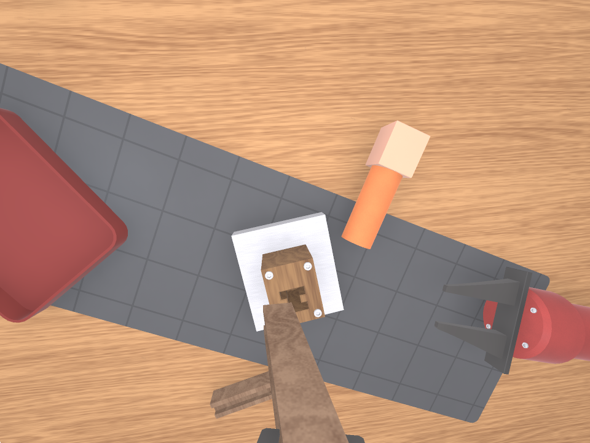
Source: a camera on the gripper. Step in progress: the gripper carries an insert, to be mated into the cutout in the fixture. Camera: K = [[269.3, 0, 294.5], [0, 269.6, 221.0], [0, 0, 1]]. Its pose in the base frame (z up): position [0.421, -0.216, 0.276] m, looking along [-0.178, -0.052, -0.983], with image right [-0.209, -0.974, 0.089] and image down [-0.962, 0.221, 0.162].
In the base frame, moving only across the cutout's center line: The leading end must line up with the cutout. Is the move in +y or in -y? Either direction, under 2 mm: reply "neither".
-y

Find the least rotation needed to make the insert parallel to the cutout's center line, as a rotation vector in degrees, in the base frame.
[-6, -2, 0]

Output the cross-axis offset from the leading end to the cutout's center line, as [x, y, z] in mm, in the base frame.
[-13.4, -12.3, 0.0]

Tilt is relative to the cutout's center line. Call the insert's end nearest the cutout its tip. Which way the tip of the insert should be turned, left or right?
It should be turned to the right.

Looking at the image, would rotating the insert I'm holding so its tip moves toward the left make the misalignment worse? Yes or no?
Yes

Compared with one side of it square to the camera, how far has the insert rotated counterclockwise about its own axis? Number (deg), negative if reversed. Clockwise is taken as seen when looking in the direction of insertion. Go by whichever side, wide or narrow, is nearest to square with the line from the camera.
-11.6

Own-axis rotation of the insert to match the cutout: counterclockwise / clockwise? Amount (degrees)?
counterclockwise, 11.3 degrees

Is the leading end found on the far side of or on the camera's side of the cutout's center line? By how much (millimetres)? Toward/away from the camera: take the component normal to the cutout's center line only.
camera's side, 12 mm

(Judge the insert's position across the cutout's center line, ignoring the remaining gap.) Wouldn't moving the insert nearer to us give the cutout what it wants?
No

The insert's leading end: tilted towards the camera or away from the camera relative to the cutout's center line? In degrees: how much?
away, 2.5 degrees

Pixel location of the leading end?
[277, 317]

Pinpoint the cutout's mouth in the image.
[294, 301]

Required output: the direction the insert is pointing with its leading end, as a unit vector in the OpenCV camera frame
[-0.18, -0.11, 0.98]

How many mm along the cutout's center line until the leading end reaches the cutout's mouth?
44 mm

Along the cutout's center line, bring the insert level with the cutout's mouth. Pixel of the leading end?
[276, 289]

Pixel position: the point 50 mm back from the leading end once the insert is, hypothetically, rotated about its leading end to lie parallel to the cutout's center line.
[280, 371]
